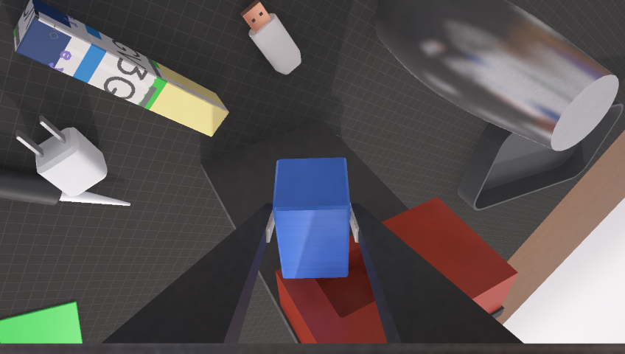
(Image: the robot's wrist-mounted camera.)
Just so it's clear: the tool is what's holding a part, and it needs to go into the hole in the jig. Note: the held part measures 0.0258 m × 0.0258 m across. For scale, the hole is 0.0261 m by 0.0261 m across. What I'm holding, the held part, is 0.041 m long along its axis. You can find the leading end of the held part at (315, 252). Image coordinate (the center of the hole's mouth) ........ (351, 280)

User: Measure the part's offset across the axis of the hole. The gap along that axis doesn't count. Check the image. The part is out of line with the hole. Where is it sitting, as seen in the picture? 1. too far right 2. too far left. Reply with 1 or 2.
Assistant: 2

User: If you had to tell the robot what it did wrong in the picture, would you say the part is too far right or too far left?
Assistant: I'd say it's too far left.

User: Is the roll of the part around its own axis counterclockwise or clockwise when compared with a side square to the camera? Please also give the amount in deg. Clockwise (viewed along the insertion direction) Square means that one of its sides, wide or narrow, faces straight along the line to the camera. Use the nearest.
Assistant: 2.2° clockwise

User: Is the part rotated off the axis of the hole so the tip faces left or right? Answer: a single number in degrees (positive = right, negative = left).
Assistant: 0.4

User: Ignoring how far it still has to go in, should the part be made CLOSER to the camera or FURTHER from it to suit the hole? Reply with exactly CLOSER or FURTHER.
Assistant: CLOSER

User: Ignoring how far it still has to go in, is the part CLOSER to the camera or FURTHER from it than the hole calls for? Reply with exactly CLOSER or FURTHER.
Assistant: FURTHER

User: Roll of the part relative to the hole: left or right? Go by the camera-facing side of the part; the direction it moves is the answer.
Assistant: left
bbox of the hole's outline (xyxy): [309, 246, 395, 318]
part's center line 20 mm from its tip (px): (313, 220)
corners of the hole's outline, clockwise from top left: (309, 270), (360, 246), (395, 290), (340, 318)
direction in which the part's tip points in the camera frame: [0.04, 0.72, 0.69]
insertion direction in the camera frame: [0.03, 0.73, 0.69]
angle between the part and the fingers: 57.7°
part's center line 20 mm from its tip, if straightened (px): (313, 220)
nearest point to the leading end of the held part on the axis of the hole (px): (352, 263)
